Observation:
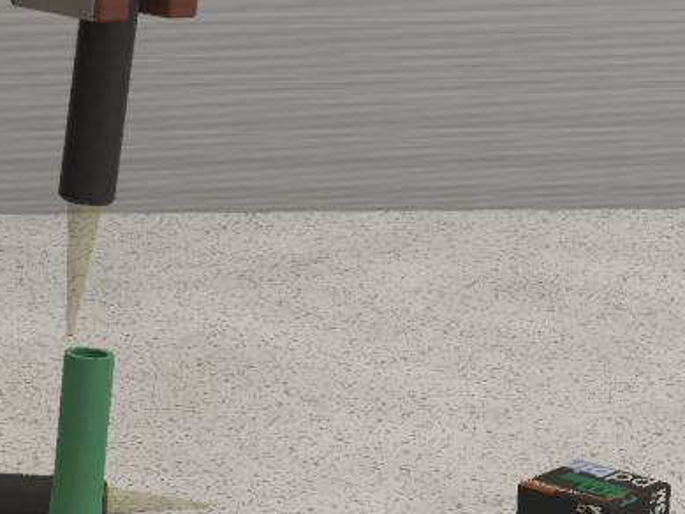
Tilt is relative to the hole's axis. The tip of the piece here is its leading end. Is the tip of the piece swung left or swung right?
It's swung left.

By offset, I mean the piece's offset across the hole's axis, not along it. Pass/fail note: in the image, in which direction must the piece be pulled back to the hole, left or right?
Right

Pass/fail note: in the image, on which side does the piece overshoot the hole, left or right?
Left
